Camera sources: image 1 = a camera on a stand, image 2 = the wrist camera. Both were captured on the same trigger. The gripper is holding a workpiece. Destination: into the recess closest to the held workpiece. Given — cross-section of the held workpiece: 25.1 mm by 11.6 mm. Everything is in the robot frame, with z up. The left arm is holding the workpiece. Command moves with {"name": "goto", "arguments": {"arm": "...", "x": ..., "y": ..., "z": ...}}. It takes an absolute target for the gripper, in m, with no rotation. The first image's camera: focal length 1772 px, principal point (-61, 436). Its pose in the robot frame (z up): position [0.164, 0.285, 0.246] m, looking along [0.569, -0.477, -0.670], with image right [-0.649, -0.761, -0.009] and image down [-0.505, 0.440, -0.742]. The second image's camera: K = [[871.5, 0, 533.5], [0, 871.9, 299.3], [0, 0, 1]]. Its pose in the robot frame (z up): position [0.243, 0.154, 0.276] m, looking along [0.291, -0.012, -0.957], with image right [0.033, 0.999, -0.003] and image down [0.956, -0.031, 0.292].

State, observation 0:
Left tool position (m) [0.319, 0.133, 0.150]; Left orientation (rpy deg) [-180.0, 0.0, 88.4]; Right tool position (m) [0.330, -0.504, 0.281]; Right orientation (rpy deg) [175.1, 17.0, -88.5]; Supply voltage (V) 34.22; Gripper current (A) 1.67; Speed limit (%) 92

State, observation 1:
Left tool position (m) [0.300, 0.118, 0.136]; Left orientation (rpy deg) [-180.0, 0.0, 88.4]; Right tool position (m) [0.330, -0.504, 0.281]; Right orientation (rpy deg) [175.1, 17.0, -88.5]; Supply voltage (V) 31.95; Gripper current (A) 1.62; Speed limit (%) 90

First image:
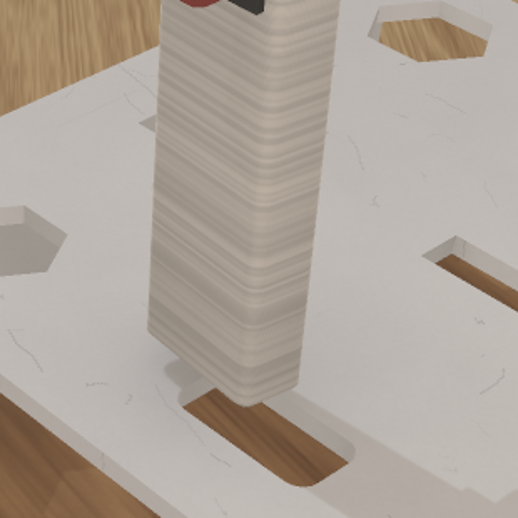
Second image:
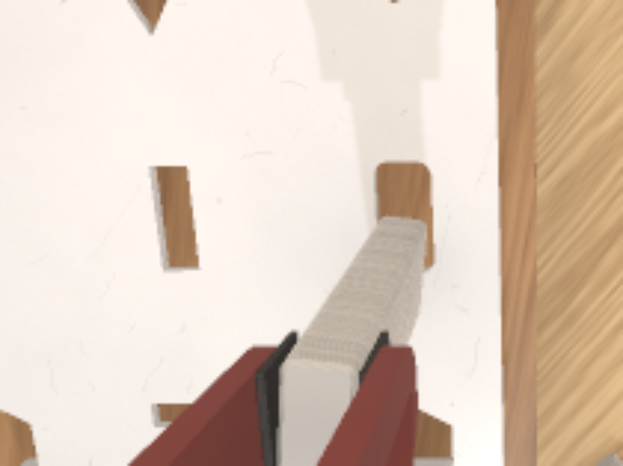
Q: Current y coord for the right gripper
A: -0.504
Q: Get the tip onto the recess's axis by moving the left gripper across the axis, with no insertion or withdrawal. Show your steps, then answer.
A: Now at [0.300, 0.118, 0.136]
Move by [-0.011, 0.001, 0.000]
x: 0.300 - 0.011 = 0.289
y: 0.118 + 0.001 = 0.119
z: 0.136 + 0.000 = 0.136
Final answer: {"name": "goto", "arguments": {"arm": "left", "x": 0.289, "y": 0.119, "z": 0.136}}
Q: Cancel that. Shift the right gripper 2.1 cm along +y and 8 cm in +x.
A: {"name": "goto", "arguments": {"arm": "right", "x": 0.410, "y": -0.483, "z": 0.281}}
